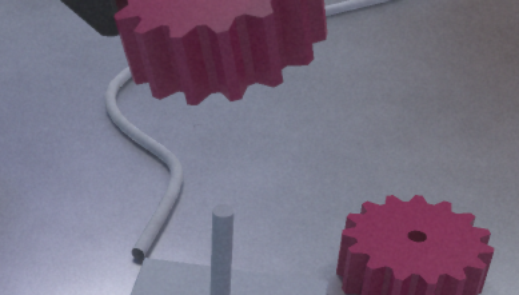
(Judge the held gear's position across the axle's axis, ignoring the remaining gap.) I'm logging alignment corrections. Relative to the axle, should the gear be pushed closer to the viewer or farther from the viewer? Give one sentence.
It should be pushed closer to the viewer.
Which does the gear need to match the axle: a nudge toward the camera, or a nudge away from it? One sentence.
It needs a nudge toward the camera.
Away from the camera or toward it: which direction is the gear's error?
Away from the camera.
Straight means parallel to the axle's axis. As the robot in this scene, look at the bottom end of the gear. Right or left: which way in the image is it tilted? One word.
right
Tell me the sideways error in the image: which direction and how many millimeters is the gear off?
Left, 0.7 mm
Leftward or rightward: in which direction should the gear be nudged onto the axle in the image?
Rightward
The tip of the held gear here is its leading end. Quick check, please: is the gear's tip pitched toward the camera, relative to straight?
No
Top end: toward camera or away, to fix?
away
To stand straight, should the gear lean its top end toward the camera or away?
away
